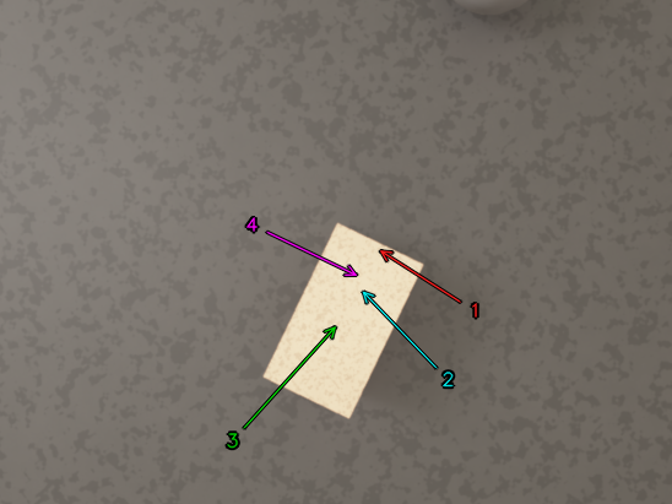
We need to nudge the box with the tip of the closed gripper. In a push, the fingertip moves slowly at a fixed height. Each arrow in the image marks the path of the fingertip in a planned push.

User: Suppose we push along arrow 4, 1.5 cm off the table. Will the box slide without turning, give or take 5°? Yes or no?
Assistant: No
